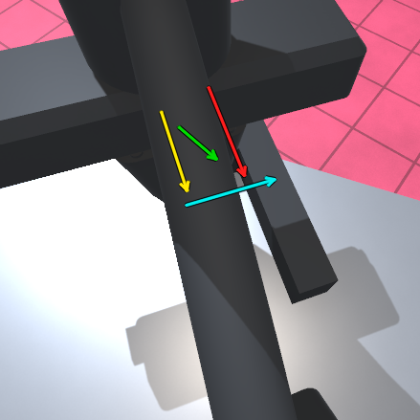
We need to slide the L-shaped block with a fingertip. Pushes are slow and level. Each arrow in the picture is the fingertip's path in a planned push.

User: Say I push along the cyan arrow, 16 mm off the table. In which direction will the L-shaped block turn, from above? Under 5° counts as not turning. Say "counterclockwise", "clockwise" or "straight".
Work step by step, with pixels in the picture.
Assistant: The push goes from (186, 205) to (274, 179).
In the picture, it goes mostly right.
The center of mass is at (252, 189).
The push's line passes through the center of mass.
Pushing right, through the center of mass, slides it with almost no turn.
Answer: straight
